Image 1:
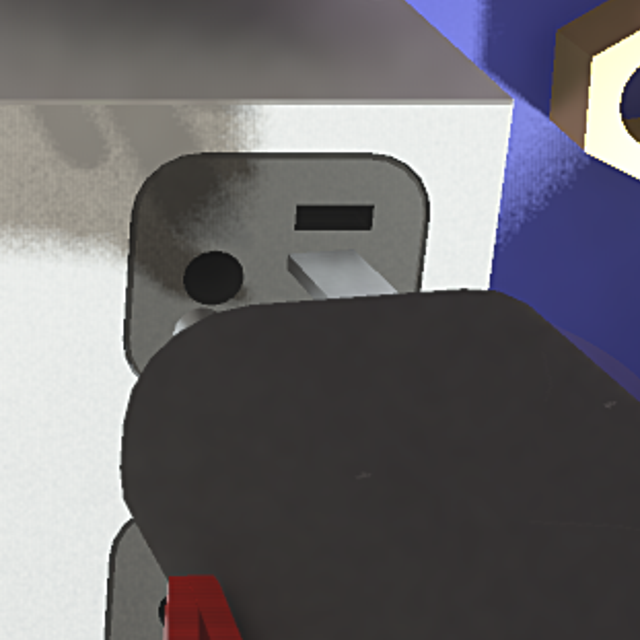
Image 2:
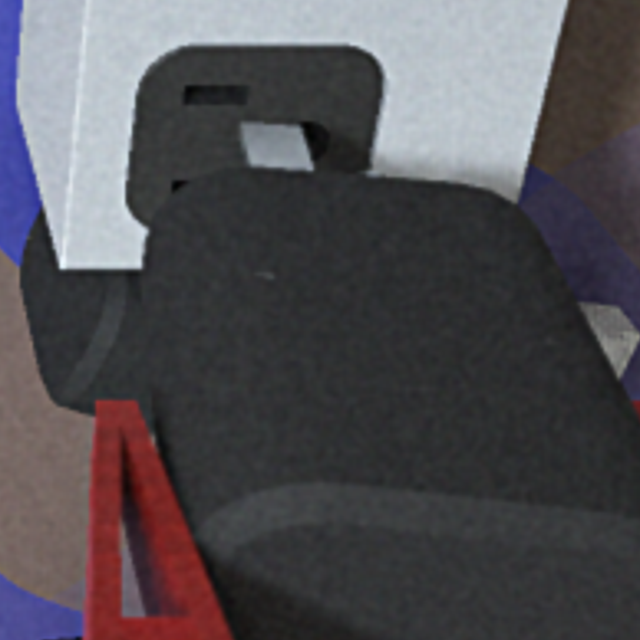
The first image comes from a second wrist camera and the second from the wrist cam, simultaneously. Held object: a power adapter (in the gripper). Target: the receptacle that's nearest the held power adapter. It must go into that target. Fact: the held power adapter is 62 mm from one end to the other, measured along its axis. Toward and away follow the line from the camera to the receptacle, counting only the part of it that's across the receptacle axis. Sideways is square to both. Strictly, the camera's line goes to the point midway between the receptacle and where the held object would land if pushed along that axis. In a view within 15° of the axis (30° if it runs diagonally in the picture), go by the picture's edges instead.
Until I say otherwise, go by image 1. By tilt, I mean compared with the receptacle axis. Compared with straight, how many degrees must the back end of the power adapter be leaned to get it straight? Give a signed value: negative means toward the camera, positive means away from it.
-5.5°
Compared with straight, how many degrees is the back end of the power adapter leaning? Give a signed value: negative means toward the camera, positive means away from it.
+5.5°
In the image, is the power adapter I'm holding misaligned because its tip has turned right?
No
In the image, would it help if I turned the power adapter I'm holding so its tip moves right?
Yes
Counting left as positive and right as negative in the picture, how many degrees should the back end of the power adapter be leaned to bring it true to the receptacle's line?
7.2°
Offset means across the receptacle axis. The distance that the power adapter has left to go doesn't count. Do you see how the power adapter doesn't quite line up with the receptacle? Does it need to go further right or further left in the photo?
It needs to go further right.
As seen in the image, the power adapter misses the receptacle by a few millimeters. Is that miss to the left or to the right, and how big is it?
To the left, 3 mm
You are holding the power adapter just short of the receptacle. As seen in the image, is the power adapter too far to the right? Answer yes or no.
No
